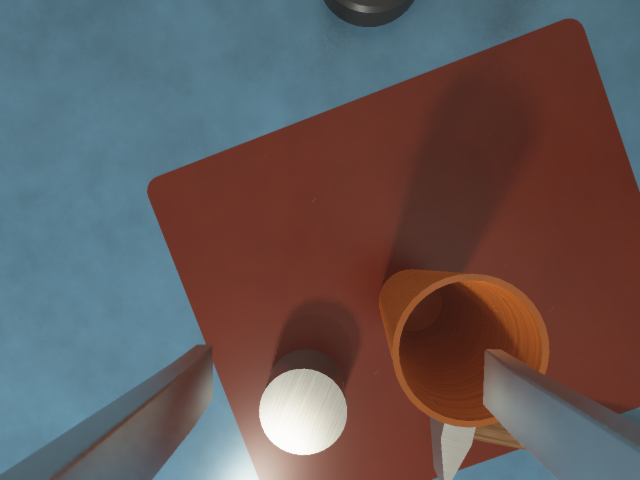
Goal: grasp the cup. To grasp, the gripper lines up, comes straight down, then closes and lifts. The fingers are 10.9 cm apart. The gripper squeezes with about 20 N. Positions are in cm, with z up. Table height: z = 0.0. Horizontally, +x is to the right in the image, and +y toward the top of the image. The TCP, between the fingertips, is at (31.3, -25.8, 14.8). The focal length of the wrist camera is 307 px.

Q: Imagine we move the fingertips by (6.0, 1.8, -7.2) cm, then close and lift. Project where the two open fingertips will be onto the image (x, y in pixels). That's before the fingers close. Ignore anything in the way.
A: (348, 291) and (522, 294)

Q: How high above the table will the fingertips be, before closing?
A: 7.6 cm

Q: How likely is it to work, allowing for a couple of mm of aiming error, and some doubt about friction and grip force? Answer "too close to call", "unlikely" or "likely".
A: likely
